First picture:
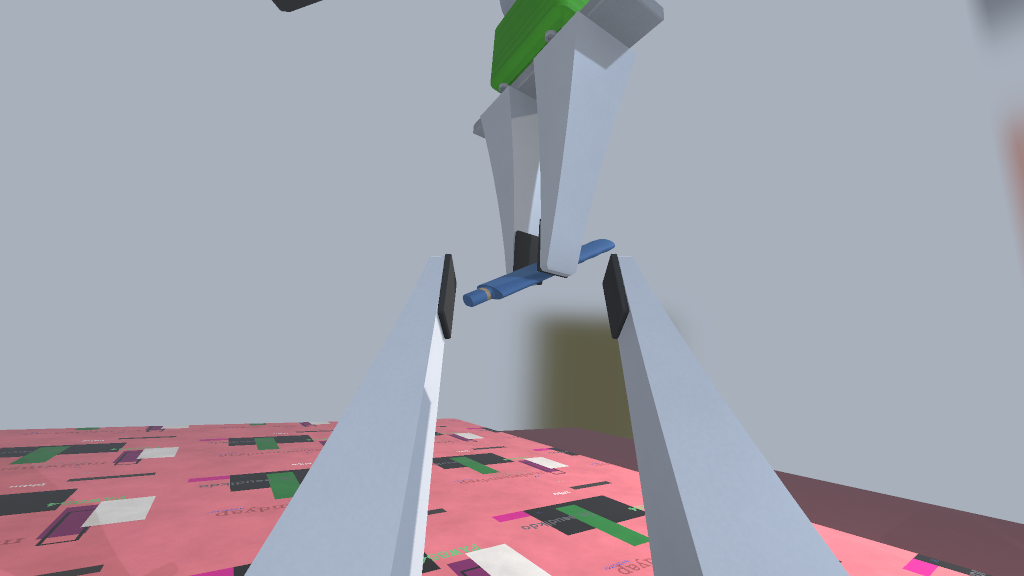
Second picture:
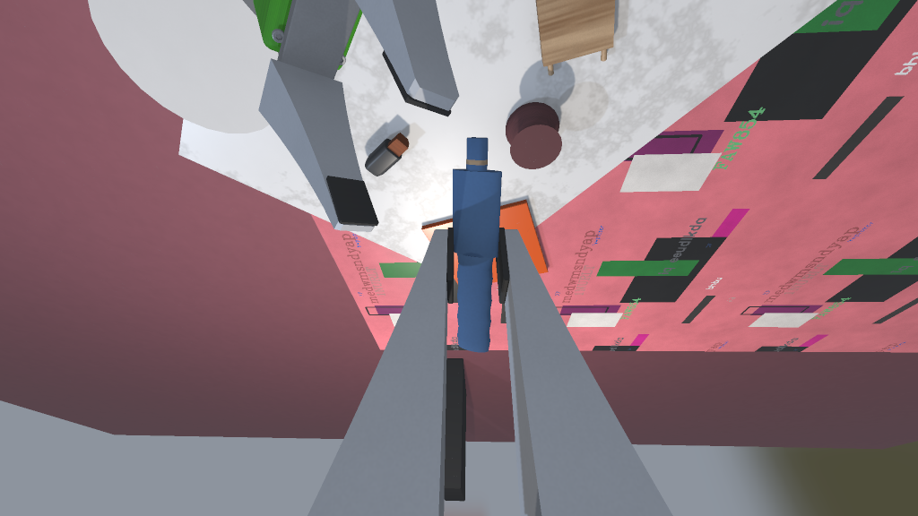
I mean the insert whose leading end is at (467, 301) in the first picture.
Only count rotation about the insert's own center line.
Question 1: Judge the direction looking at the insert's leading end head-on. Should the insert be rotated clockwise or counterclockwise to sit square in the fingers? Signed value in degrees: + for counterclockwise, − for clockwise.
20

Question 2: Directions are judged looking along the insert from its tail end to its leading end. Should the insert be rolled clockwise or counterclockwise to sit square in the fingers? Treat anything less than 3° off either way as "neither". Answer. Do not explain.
Clockwise

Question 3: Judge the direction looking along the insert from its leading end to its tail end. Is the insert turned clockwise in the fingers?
Yes

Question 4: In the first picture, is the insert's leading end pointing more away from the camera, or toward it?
Toward

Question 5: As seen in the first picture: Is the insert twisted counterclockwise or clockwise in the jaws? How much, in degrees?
Clockwise, 20°
